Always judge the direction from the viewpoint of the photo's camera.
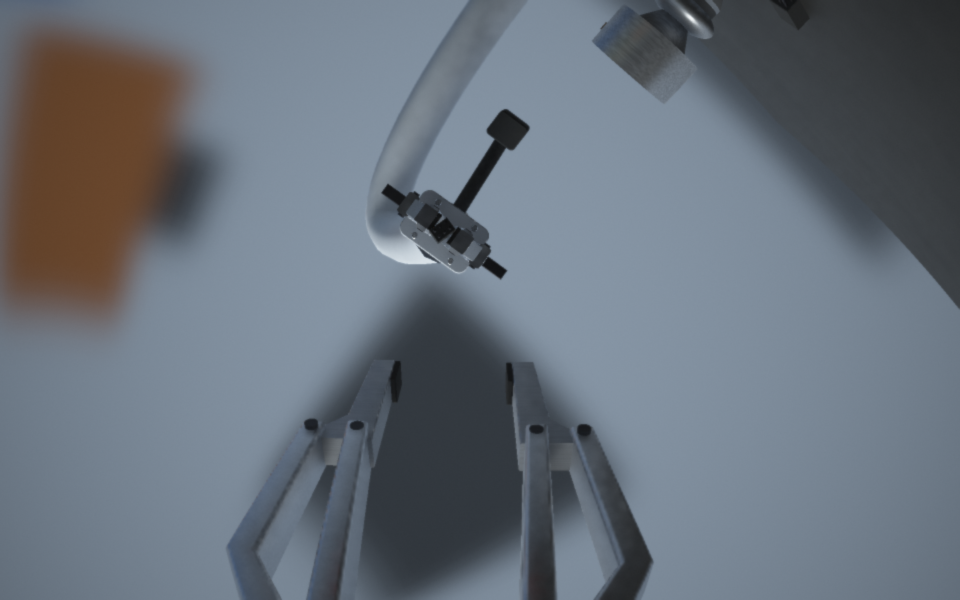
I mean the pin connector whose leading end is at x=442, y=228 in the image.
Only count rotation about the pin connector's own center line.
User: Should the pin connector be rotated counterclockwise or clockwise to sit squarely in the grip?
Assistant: counterclockwise
